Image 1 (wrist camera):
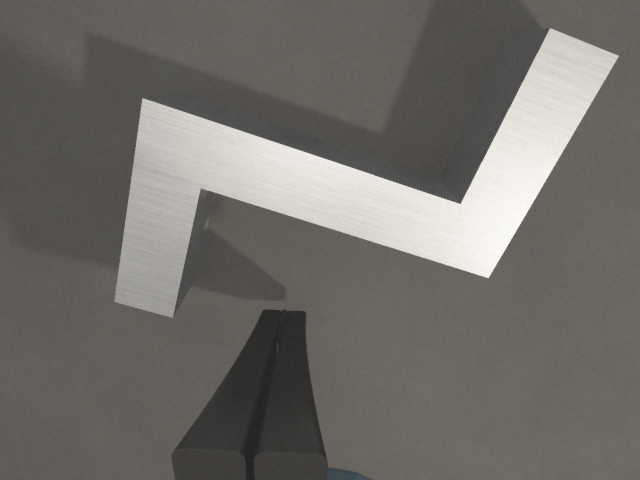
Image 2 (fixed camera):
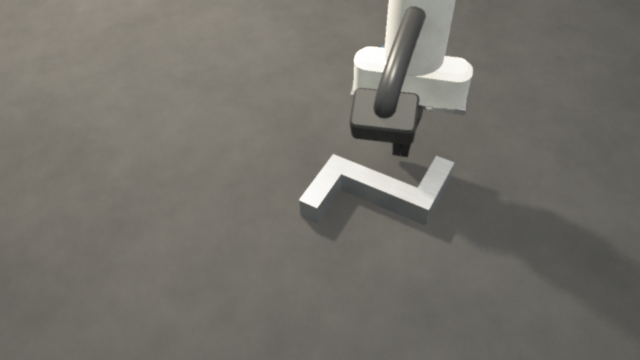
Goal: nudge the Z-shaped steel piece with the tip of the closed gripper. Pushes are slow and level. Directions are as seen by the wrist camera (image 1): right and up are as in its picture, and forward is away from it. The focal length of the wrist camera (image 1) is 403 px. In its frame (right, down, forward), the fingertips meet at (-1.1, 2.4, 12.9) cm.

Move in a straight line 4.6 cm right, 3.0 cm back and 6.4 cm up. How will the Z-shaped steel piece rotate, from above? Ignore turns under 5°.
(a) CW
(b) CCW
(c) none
b

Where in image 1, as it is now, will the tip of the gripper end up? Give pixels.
(458, 81)
